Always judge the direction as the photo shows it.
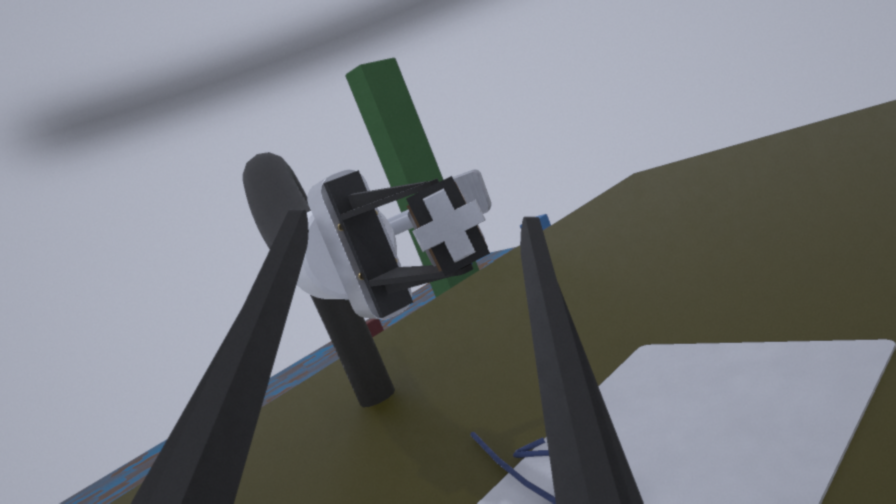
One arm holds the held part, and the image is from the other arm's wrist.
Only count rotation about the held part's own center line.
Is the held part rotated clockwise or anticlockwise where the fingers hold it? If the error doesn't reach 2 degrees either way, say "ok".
Anticlockwise

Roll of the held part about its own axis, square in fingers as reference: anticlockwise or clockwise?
Anticlockwise
